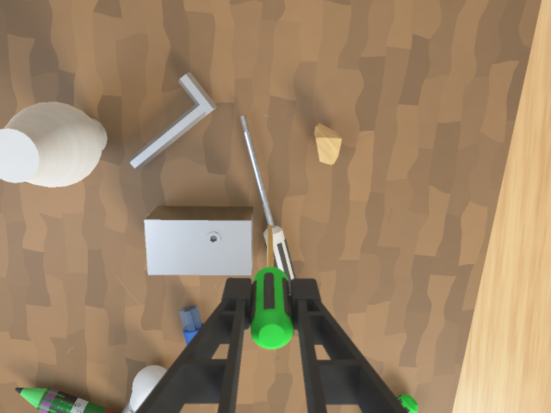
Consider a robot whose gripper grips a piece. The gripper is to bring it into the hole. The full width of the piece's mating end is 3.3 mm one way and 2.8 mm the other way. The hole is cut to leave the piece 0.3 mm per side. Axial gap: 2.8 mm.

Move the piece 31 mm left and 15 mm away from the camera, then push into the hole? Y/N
Yes. It's already straight, so go ahead.

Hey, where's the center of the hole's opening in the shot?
[213, 238]

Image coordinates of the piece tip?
[269, 226]

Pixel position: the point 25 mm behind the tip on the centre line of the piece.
[269, 242]

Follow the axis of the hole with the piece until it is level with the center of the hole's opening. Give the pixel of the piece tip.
[269, 225]

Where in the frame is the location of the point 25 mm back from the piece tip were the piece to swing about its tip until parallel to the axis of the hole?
[269, 241]

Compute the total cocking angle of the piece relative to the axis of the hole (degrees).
2 degrees
